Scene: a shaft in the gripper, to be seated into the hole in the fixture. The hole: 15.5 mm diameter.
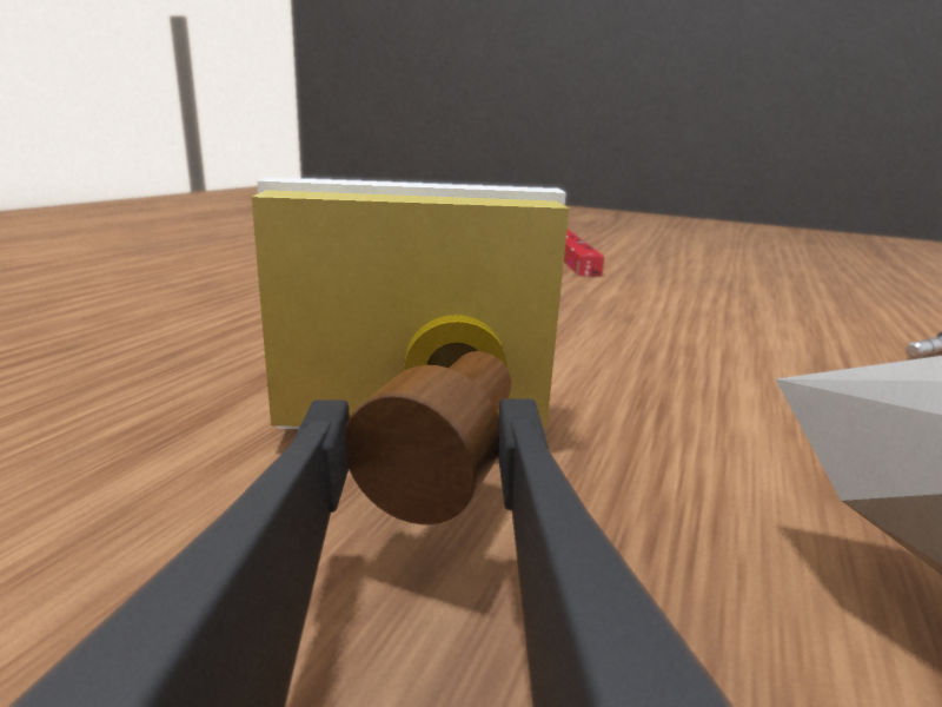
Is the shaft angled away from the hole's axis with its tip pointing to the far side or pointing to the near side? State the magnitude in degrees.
far side, 5°
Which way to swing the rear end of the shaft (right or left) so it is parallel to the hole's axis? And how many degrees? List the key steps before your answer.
Tip at (481, 380)
30 mm back along its center line: (429, 437)
If it were straight, that would be at (495, 444)
The difference has a component of 64.8 px left
At about 5.21 px/mm, that's 64.8 / 5.21 = 12.4 mm
Its rear end leans asin(12.4 / 30) = 24° that way, so its tip points right
So: right, 24°
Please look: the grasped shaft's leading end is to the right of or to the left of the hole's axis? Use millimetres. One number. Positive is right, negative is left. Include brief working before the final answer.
Tip at (481, 380), hole at (456, 371)
Gap along the axis ≈ 10.1 mm
Pushed straight in, it lands at (477, 364)
Its miss has a component of 22.4 px right
Scale that way ≈ 3.95 px/mm
Offset = 22.4 / 3.95 = 5.7 mm
So: +5.7
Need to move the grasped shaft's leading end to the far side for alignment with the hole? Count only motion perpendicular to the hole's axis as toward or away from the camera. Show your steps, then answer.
Tip at (481, 380), hole at (456, 371)
Gap along the axis ≈ 10.1 mm
Pushed straight in, it lands at (477, 364)
Its miss has a component of 2.6 px to the near side
Scale that way ≈ 3.64 px/mm
Offset = 2.6 / 3.64 = 0.7 mm
So: yes
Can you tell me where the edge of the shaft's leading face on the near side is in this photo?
(477, 351)
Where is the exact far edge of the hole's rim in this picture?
(461, 398)
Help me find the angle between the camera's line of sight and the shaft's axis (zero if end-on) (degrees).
30°
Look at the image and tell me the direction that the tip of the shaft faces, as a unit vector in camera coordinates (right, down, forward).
[0.35, -0.33, 0.88]
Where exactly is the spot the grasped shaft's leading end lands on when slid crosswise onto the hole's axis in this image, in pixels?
(458, 387)
